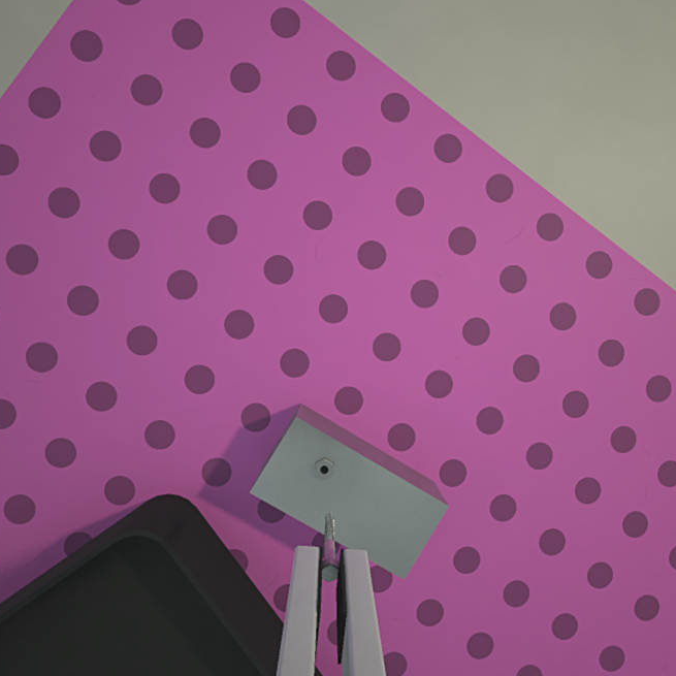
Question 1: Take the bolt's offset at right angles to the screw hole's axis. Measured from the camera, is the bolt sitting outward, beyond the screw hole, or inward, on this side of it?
Inward
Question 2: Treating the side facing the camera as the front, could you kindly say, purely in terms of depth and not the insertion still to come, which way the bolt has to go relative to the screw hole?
Toward the back
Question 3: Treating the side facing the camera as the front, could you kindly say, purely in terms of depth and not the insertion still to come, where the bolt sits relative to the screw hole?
In front of it
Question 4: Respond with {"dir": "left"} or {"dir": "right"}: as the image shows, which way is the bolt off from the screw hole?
{"dir": "right"}
